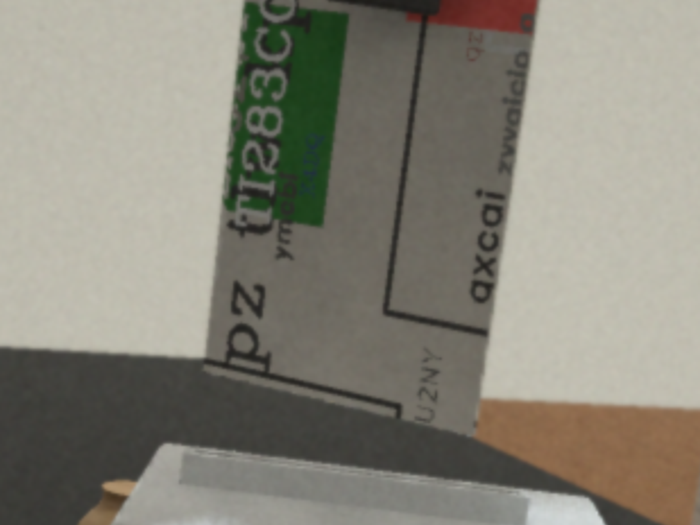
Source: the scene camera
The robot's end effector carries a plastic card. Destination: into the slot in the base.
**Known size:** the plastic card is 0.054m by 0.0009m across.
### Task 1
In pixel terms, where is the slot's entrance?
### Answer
[357, 471]
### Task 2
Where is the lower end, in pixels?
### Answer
[333, 402]
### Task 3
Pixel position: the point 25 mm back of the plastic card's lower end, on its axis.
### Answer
[352, 254]
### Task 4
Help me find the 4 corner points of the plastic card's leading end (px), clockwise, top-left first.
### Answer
[209, 373], [212, 373], [467, 434], [465, 434]
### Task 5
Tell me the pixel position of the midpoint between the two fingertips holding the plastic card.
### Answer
[381, 10]
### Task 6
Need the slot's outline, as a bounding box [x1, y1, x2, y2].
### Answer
[195, 449, 517, 493]
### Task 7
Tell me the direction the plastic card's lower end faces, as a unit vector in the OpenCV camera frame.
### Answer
[-0.14, 0.96, 0.22]
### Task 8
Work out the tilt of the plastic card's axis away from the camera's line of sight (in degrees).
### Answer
80
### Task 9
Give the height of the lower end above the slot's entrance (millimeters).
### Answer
11
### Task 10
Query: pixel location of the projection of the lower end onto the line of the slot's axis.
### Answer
[366, 406]
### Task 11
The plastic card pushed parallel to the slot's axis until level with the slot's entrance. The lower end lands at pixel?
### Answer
[324, 467]
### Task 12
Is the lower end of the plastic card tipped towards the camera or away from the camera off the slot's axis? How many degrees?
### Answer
0 degrees
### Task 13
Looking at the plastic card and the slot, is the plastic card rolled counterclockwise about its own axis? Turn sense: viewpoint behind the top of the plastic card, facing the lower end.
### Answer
No
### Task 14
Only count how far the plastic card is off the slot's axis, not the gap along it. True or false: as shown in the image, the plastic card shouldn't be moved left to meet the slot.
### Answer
True
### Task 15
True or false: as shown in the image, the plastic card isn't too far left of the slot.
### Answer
False
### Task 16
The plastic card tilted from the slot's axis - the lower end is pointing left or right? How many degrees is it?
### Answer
0 degrees
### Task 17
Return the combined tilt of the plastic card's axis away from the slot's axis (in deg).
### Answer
0
